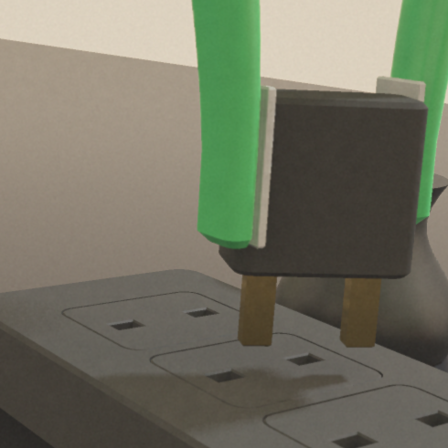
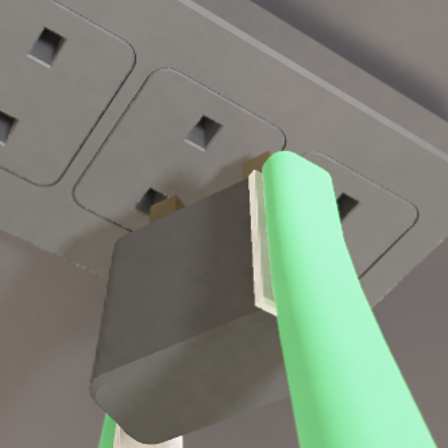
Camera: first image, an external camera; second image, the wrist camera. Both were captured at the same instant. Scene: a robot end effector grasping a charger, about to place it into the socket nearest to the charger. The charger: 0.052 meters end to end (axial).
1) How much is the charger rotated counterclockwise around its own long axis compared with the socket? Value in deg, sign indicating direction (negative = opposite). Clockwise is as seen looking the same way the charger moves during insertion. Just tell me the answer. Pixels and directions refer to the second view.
-27
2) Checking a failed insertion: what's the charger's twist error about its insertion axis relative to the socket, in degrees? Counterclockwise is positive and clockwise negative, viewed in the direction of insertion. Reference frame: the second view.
-27°
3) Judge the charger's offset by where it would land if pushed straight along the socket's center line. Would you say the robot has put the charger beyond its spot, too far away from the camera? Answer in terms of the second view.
No
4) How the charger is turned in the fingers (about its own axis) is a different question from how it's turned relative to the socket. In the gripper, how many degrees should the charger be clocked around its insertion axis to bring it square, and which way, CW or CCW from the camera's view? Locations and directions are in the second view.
27° CCW
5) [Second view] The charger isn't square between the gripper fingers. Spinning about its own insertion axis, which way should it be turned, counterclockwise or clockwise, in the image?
counterclockwise
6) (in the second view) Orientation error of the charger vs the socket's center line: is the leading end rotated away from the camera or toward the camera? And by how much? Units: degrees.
0 degrees
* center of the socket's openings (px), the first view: (265, 367)
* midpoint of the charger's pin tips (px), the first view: (305, 344)
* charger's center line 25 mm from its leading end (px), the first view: (316, 228)
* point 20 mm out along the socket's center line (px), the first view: (272, 276)
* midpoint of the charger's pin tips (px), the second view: (213, 184)
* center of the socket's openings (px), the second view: (176, 169)
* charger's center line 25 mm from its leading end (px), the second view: (213, 264)
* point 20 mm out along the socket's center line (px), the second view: (171, 227)
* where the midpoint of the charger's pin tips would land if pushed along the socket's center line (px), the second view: (213, 167)
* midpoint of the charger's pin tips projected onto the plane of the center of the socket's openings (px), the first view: (303, 373)
